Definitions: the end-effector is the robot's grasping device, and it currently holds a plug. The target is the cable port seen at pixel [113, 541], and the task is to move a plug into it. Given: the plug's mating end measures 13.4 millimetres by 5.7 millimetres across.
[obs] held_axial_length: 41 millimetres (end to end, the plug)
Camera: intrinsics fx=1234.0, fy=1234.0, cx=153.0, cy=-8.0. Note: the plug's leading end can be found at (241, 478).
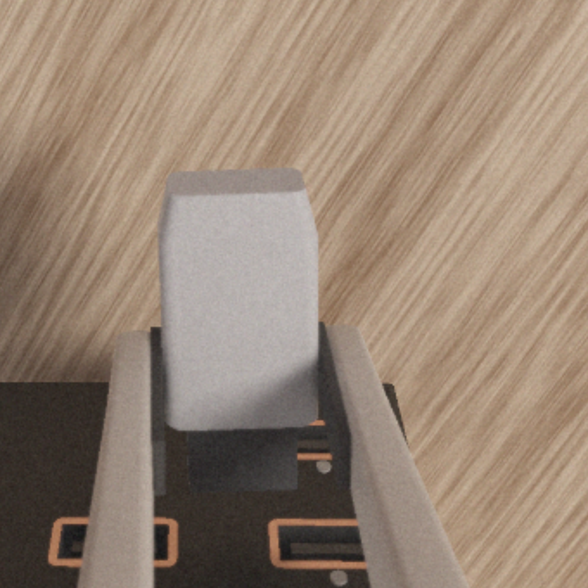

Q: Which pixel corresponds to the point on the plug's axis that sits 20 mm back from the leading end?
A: (238, 336)
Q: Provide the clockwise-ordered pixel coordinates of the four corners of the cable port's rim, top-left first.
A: (62, 523), (169, 524), (168, 560), (56, 559)
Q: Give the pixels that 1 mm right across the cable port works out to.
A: 7.9
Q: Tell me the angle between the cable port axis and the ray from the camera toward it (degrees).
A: 48.2
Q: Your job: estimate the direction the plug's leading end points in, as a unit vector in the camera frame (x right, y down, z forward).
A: [0.04, 0.96, 0.26]
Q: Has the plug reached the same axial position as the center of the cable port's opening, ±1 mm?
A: No
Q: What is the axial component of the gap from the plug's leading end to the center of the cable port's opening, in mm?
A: 7.9
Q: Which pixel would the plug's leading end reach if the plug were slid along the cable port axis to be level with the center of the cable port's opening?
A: (242, 528)
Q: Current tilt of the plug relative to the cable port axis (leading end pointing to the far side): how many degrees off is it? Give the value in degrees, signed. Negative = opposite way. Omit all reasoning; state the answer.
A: -2.7
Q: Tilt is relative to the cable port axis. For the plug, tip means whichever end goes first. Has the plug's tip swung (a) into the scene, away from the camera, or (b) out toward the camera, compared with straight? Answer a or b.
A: b
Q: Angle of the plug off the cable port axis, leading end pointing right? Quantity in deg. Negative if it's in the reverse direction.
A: 0.7
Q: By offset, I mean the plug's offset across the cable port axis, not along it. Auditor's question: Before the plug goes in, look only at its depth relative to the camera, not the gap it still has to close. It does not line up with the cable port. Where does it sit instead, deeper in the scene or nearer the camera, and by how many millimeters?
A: Deeper in the scene, 1.9 mm
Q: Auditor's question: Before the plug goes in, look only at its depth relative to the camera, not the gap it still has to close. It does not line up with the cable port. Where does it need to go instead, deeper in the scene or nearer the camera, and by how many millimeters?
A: Nearer the camera, 1.9 mm
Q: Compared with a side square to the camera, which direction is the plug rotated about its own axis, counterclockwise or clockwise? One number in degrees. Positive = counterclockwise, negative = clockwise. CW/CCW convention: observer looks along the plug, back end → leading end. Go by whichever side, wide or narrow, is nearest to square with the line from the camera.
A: 3.3
